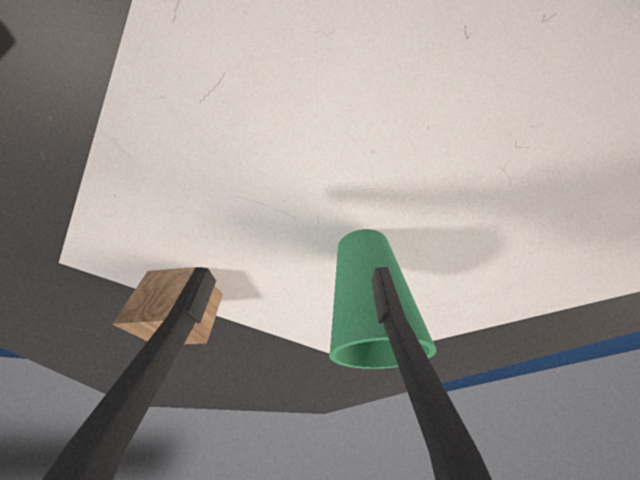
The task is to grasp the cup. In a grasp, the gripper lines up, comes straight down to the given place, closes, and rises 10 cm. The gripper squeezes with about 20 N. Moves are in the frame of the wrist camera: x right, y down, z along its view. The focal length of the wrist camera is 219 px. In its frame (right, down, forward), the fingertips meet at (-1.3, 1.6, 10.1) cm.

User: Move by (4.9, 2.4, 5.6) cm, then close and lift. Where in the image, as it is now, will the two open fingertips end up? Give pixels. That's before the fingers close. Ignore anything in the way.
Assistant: (319, 295) and (422, 295)

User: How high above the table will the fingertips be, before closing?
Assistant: 4.6 cm

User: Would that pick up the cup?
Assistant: Yes
